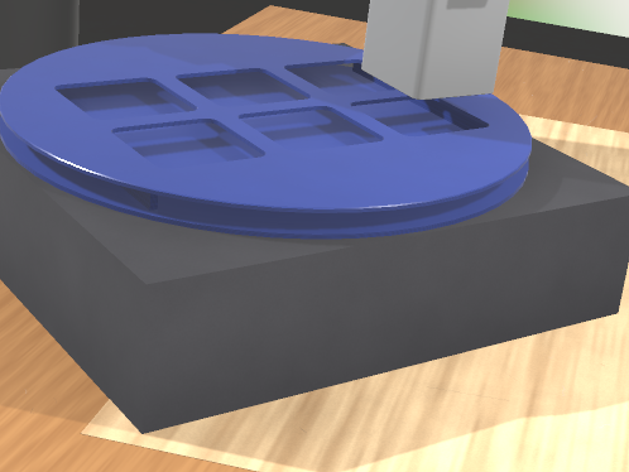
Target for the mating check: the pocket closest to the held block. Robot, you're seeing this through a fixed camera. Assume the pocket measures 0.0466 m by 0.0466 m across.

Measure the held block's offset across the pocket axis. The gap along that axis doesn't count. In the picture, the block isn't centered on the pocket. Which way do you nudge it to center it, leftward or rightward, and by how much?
Leftward, 1 mm
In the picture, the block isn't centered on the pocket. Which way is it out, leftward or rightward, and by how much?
Rightward, 1 mm
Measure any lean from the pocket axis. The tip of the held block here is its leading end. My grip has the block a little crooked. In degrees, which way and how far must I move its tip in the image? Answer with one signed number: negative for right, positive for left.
-2°
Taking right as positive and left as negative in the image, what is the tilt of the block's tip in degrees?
-2°
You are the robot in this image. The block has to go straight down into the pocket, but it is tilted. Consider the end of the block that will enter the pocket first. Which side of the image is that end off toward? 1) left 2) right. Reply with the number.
1
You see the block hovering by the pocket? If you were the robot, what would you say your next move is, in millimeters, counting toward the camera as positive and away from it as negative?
+9 mm
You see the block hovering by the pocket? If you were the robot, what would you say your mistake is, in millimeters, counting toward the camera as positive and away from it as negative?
-9 mm
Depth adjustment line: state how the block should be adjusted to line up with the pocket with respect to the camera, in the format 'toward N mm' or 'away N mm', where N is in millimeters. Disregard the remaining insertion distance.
toward 9 mm
